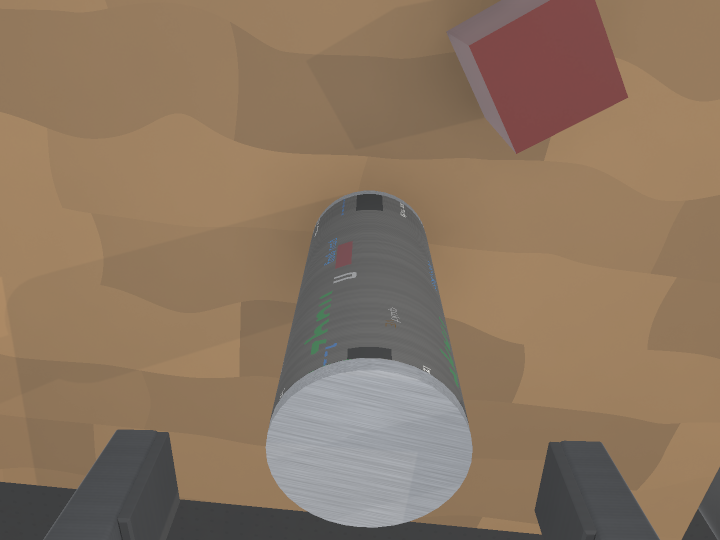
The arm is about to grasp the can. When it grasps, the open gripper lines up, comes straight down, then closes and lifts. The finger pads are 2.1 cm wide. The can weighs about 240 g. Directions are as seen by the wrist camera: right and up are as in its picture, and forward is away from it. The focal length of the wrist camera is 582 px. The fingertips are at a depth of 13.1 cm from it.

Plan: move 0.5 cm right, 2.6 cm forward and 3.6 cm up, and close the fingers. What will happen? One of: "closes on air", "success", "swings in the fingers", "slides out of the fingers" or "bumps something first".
slides out of the fingers

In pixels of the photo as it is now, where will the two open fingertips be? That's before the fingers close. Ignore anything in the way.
[223, 302] and [528, 309]
